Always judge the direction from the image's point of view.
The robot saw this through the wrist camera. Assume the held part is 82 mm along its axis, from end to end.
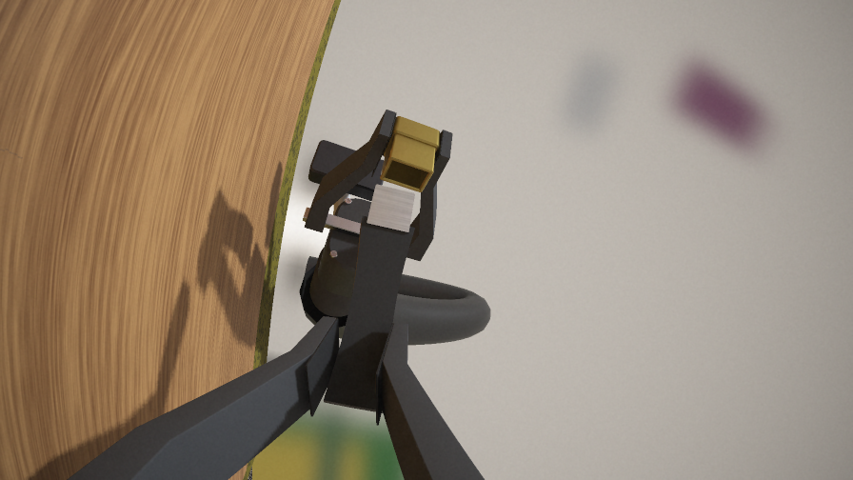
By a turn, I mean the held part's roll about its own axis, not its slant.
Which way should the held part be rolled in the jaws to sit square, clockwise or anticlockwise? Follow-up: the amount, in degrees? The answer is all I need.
anticlockwise, 14 deg

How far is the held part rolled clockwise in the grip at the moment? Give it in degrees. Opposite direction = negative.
+14

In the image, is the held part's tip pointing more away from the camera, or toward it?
away
